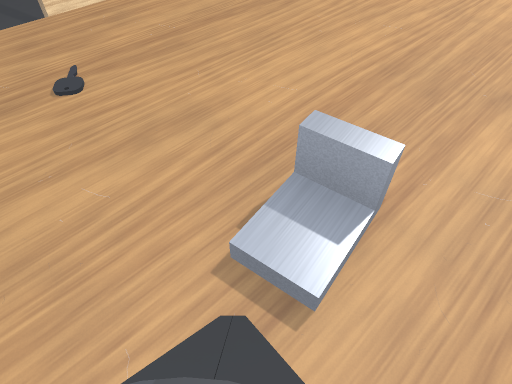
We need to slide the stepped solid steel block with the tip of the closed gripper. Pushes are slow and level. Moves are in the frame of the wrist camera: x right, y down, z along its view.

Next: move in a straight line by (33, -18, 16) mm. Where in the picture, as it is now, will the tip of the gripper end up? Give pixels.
(303, 271)

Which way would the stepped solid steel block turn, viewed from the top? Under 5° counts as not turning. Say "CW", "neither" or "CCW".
CCW
